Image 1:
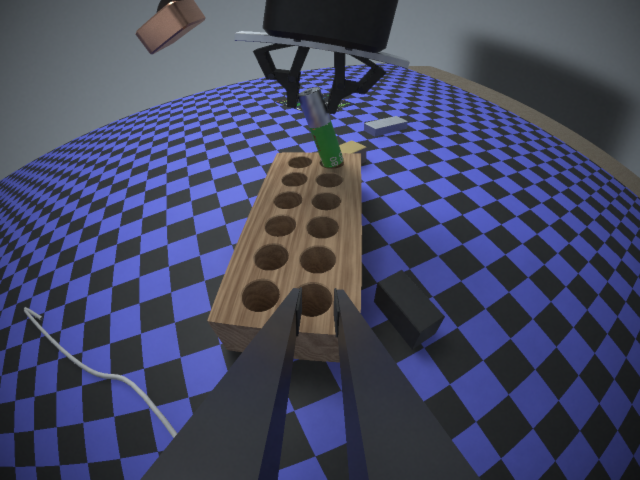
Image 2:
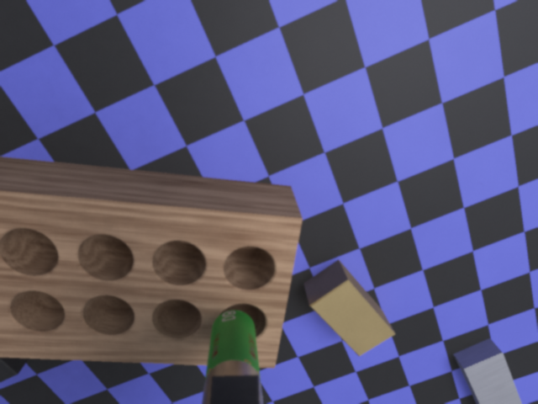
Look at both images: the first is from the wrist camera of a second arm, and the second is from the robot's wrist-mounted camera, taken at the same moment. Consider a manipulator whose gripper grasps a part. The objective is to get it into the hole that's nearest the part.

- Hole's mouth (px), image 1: (331, 162)
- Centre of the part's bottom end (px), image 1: (333, 162)
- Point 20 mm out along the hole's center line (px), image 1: (331, 141)
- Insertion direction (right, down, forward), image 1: [0.04, 0.71, 0.70]
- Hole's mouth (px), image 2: (242, 324)
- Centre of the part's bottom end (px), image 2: (233, 330)
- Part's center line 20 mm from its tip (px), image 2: (233, 356)
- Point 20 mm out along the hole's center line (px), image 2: (242, 361)
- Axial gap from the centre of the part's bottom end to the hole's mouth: 2 mm
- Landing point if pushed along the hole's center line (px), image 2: (233, 326)
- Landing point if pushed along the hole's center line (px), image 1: (333, 164)
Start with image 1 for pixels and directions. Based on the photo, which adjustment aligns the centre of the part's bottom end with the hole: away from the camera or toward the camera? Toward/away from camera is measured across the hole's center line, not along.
Away
